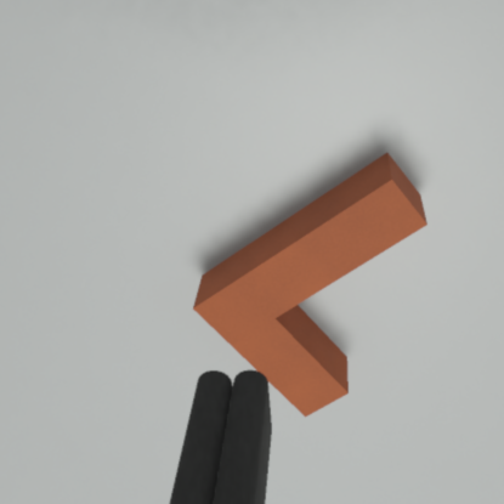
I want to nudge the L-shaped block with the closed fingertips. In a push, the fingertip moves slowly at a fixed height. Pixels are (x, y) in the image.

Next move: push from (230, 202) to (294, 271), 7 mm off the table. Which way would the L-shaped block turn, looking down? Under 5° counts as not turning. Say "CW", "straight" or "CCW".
straight
